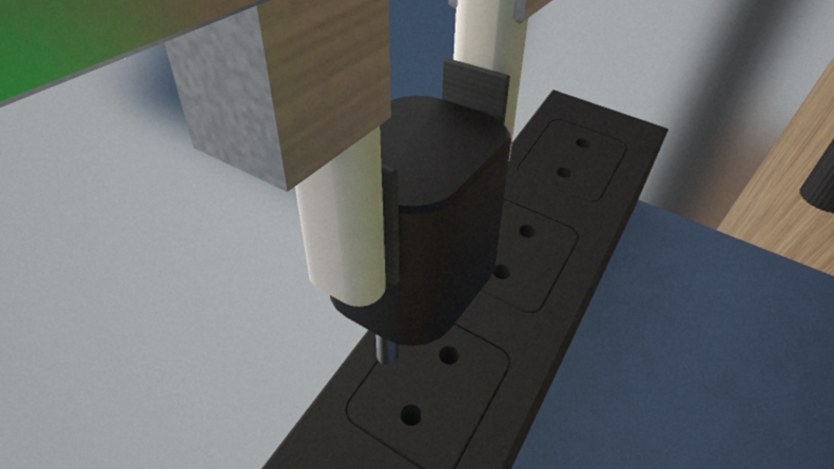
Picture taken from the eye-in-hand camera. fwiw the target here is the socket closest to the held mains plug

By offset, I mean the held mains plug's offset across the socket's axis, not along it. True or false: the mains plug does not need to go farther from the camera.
False
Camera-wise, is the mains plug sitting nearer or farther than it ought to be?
nearer
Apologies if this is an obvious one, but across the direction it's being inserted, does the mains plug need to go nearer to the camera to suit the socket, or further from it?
further
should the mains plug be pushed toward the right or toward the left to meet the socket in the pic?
toward the right
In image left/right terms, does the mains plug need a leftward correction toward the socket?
No
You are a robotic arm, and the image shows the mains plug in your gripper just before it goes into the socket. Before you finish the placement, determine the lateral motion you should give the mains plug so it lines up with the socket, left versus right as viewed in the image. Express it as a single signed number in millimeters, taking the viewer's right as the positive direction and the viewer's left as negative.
+4.7 mm
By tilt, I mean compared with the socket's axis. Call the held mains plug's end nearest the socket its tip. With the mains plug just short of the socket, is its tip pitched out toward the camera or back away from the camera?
Out toward the camera
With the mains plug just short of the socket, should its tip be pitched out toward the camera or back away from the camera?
Back away from the camera
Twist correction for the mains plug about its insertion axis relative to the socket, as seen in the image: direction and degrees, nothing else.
counterclockwise 2°
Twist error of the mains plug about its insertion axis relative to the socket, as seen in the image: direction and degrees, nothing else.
clockwise 2°
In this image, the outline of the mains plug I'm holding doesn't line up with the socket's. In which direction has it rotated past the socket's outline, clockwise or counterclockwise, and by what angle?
Clockwise, 2°.
